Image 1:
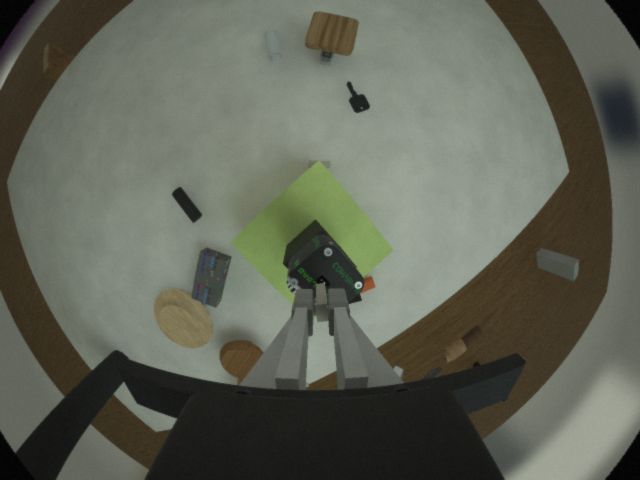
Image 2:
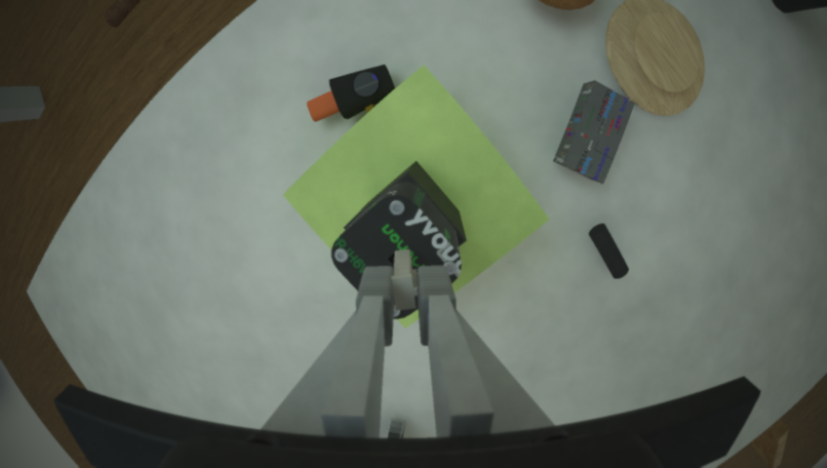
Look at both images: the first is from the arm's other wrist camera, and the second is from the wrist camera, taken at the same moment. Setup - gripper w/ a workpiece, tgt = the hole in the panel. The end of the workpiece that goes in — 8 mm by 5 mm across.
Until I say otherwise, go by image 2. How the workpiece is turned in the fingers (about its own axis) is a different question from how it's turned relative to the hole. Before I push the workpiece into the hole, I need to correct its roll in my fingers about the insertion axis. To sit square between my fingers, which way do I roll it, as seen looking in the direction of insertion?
Clockwise

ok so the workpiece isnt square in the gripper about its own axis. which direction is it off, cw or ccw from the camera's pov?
ccw

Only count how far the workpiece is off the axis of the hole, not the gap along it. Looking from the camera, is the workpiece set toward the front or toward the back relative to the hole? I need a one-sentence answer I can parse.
It is set toward the front.

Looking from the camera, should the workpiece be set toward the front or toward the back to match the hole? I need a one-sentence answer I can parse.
It should be set toward the back.

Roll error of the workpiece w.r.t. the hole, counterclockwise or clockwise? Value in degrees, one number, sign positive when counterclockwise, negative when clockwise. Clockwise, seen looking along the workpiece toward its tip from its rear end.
-34

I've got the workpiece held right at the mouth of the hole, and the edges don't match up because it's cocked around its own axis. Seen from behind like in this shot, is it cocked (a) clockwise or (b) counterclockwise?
a

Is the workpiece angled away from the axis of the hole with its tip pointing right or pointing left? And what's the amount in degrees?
5° left
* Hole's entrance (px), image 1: [323, 282]
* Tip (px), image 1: [321, 289]
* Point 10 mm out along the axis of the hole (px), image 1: [325, 289]
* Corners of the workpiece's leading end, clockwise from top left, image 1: [316, 284], [324, 282], [326, 295], [317, 296]
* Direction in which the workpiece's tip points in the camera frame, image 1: [-0.01, -0.21, 0.98]
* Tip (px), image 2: [403, 261]
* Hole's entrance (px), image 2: [400, 262]
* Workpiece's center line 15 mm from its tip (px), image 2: [403, 277]
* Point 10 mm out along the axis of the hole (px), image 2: [397, 273]
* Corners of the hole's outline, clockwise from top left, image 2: [387, 258], [398, 249], [414, 267], [402, 275]
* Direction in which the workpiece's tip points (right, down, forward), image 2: [-0.02, -0.25, 0.97]
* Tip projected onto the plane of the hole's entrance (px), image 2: [405, 256]
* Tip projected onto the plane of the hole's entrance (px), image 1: [320, 286]
